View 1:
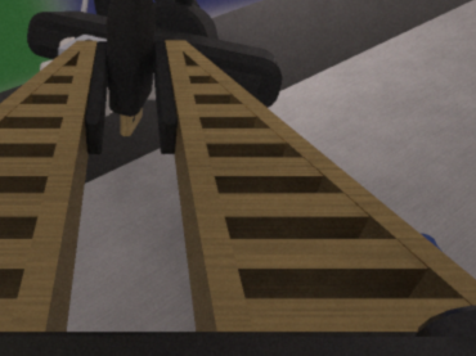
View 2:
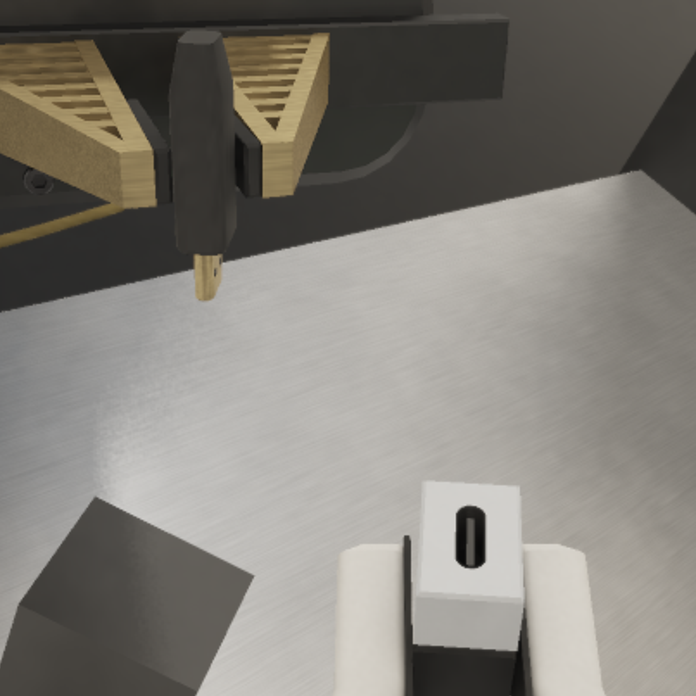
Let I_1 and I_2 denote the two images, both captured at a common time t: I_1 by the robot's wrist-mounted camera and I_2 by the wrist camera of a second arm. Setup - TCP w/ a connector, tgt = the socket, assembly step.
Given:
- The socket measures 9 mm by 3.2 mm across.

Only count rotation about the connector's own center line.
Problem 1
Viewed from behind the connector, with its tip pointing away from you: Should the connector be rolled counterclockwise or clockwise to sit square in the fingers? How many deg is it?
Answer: 22.9 deg counterclockwise

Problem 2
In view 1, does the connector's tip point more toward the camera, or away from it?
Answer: Away

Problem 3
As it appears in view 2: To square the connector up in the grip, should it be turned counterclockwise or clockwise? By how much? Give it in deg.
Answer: 22.9 deg counterclockwise
